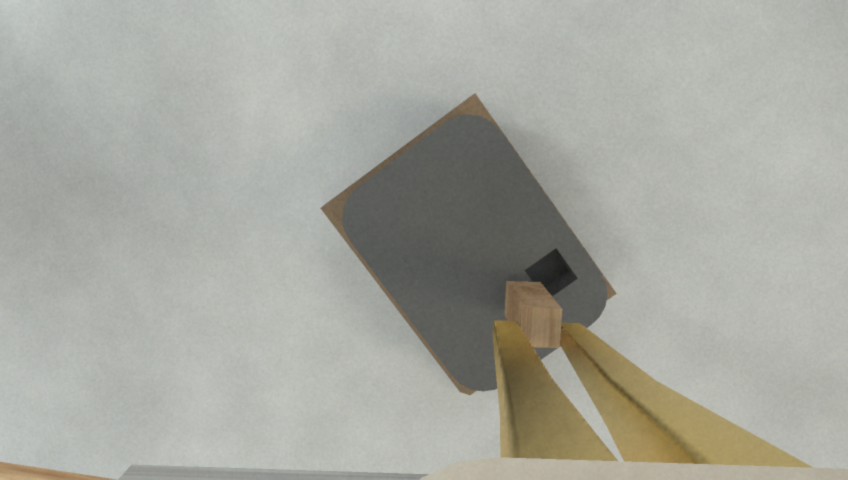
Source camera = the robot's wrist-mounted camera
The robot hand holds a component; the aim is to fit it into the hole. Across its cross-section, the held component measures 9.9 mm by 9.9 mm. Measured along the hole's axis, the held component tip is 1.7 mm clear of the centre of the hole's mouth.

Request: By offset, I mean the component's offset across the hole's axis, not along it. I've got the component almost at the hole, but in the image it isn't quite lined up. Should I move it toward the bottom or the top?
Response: top

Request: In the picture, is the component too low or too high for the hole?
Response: It's too low in the picture.

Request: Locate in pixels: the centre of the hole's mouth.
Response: (551, 274)

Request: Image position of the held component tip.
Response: (522, 298)

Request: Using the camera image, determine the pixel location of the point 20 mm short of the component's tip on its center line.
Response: (533, 316)

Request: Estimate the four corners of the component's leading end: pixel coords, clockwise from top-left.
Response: (506, 280), (540, 282), (538, 315), (504, 314)

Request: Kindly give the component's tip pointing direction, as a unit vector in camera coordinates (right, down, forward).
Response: [0.00, -0.15, 0.99]

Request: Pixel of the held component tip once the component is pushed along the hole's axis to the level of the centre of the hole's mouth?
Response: (521, 296)
